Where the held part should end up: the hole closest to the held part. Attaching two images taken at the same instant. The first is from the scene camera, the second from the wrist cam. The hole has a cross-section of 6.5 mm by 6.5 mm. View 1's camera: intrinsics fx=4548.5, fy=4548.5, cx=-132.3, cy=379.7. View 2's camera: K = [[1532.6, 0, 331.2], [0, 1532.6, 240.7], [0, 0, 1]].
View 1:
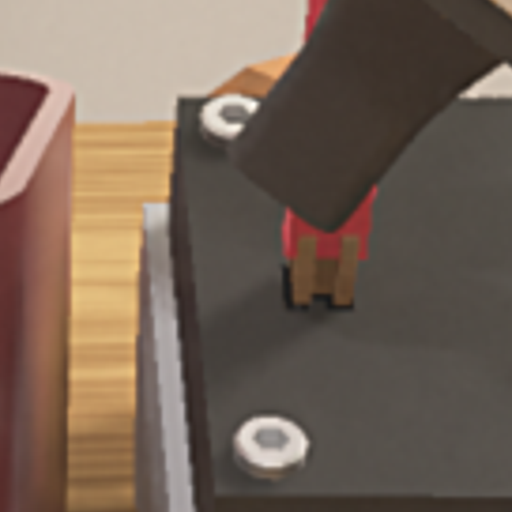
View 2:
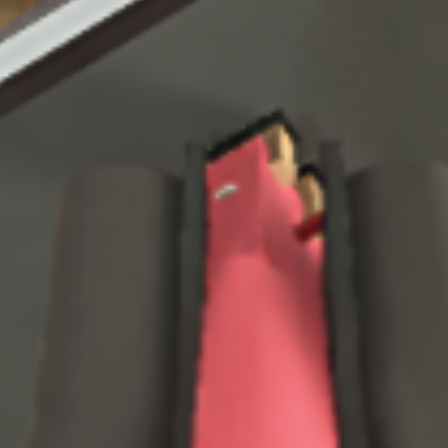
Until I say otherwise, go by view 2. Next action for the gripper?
It's lined up and straight, so slide it straight in.
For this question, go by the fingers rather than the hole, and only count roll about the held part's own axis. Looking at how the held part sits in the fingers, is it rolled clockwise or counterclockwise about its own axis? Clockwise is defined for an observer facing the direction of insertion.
Counterclockwise
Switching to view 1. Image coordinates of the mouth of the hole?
(316, 286)
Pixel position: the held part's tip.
(320, 285)
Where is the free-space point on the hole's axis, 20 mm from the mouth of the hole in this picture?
(334, 129)
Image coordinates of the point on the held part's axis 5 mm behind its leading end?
(324, 247)
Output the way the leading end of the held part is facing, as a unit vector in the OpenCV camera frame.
[-0.02, 0.74, 0.67]
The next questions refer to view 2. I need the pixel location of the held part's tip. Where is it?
(263, 180)
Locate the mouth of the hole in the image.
(261, 175)
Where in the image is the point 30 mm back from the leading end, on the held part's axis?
(267, 369)
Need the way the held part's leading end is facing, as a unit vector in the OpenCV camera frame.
[-0.05, -0.34, 0.94]
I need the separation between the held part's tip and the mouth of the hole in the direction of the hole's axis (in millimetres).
0.2 mm
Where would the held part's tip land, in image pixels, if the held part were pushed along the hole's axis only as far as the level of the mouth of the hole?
(263, 179)
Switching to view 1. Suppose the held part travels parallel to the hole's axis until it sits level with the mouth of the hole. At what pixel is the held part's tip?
(319, 286)
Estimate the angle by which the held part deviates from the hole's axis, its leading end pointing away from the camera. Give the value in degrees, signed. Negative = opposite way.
0.1
